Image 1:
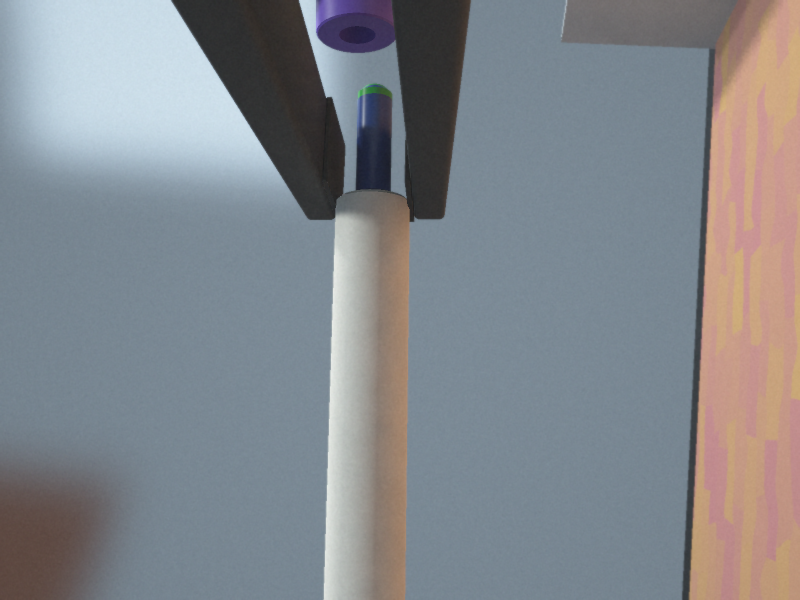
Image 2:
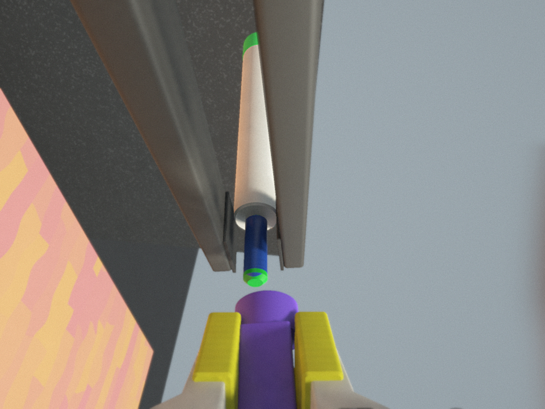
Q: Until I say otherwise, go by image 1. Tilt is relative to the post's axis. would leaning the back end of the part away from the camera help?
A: yes
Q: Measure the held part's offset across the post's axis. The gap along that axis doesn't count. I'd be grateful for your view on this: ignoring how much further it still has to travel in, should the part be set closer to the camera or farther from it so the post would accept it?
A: farther
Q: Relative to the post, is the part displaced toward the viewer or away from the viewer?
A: Toward the viewer
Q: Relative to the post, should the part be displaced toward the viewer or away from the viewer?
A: Away from the viewer
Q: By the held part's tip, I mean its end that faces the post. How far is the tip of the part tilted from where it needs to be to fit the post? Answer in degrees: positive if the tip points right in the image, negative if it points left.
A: +2°
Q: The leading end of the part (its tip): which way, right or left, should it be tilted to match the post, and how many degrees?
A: Left, 2°
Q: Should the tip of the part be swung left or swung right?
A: It should be swung left.
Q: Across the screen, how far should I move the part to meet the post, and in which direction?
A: 3.5 mm to the right
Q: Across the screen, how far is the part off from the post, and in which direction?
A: 3.5 mm to the left
